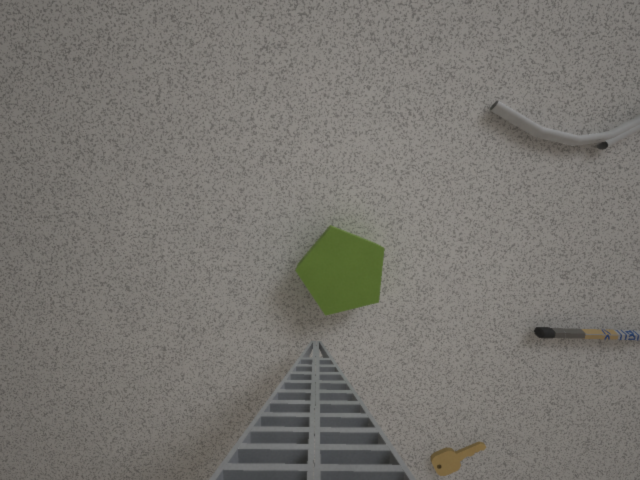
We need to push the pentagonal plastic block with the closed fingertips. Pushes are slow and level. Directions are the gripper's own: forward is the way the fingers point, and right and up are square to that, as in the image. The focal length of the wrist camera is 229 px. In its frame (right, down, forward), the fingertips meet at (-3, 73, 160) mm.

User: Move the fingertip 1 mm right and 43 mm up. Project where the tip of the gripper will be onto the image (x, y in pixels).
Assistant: (319, 284)

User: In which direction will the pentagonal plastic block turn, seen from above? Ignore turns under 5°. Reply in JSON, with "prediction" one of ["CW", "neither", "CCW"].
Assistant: {"prediction": "CW"}

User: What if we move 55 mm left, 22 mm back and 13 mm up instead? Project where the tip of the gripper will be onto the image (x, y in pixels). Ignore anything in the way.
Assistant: (222, 343)
